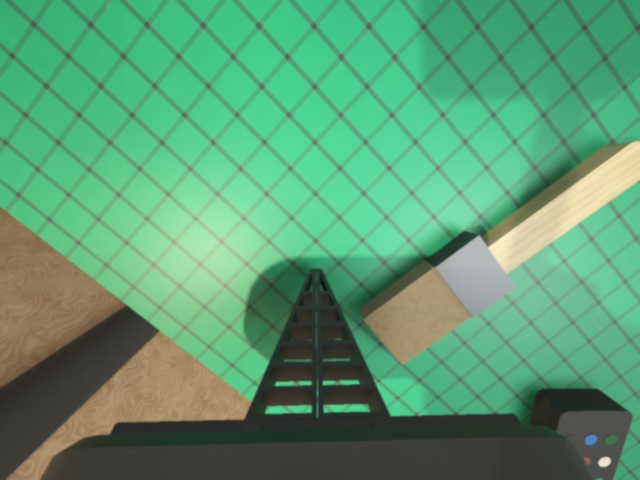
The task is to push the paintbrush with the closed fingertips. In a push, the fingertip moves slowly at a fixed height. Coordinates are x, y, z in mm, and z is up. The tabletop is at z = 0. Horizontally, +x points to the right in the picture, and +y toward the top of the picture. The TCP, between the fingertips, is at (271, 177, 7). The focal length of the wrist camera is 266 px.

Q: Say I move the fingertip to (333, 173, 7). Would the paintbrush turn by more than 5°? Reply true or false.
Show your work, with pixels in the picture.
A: The push goes from (316, 273) to (432, 281).
In the picture, it goes mostly right.
The center of mass is at (483, 262).
The push's line passes below the center of mass.
Pushing right, below the center of mass, turns it counterclockwise.
Answer: true
